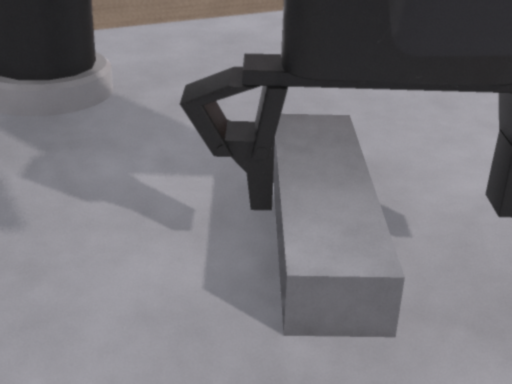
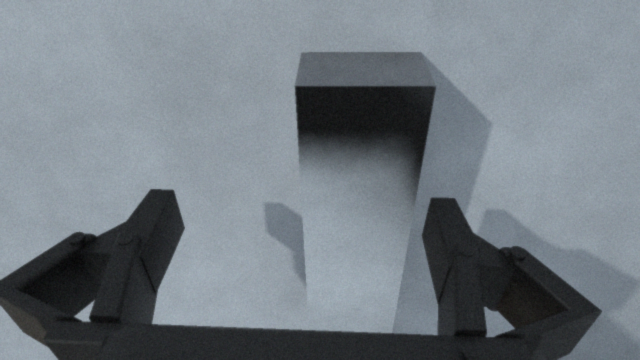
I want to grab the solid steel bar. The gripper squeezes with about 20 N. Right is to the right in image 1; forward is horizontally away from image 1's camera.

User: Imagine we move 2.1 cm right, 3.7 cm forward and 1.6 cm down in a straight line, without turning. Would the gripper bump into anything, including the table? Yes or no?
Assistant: Yes
